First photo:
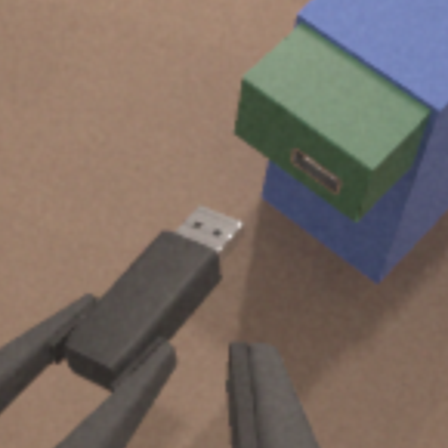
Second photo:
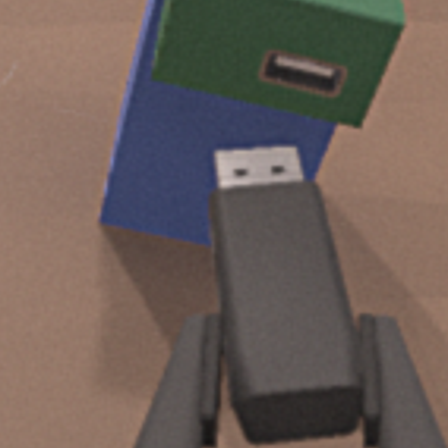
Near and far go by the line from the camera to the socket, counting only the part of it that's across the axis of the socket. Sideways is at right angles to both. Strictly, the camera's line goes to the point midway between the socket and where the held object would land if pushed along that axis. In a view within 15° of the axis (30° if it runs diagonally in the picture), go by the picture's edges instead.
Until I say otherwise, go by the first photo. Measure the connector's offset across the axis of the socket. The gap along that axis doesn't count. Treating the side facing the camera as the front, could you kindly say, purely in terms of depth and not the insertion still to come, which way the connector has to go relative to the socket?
Toward the front

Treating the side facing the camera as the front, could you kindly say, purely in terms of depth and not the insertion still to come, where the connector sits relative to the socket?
Behind it

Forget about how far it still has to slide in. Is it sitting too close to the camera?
No

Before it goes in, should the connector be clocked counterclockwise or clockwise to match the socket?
clockwise

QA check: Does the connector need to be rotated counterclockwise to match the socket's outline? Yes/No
No

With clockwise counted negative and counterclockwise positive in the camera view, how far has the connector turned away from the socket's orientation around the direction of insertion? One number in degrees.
+17°

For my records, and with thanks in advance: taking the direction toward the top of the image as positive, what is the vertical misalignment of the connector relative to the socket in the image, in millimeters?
+6.8 mm

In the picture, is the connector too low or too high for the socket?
It's too high in the picture.

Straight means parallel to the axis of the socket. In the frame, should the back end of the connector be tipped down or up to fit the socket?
up

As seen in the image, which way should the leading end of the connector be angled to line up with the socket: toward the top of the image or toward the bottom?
bottom

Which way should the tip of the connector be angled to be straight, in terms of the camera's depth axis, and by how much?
Toward the camera, 7°

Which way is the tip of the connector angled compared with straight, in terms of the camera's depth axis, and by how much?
Away from the camera, 7°
